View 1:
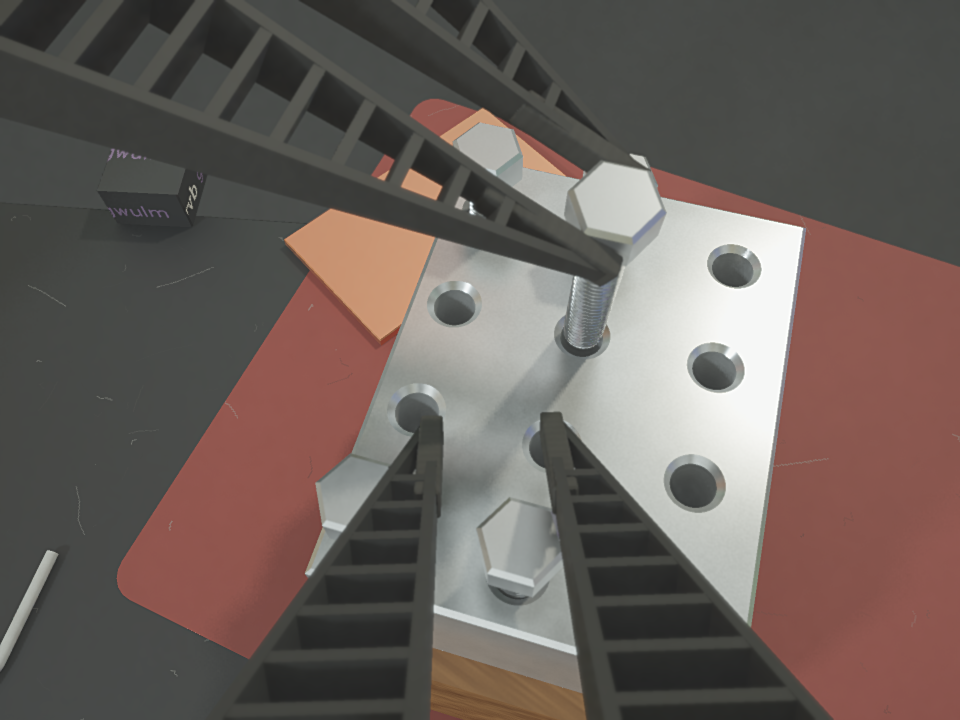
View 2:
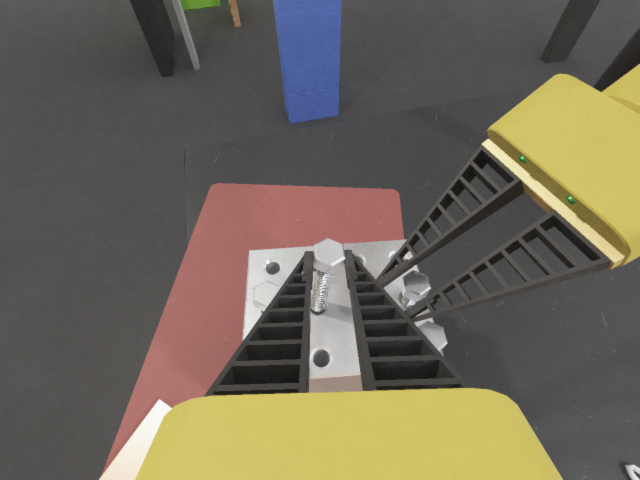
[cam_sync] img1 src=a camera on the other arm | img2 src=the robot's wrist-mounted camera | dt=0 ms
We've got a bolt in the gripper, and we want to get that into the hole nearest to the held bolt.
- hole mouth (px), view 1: (582, 334)
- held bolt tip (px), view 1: (582, 330)
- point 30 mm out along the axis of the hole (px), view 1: (592, 278)
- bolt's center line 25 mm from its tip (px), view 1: (592, 295)
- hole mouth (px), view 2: (317, 306)
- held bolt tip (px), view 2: (317, 305)
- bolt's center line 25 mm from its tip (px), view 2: (321, 289)
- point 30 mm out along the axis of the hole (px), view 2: (316, 289)
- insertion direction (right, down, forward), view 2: [0.02, 0.60, 0.80]
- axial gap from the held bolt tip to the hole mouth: 2.4 mm
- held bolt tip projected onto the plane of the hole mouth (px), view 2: (317, 306)
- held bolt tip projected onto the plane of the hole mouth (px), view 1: (582, 334)
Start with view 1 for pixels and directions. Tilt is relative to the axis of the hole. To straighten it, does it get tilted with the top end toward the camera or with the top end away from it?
Top away
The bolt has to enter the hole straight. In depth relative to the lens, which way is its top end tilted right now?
Toward the lens
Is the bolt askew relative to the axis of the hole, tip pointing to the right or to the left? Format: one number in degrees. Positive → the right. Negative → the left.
-2
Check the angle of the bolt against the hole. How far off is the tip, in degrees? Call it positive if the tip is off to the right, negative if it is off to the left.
-2°
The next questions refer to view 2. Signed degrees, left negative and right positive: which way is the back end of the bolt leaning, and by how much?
+8°
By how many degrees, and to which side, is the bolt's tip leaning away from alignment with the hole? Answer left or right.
8 degrees, left
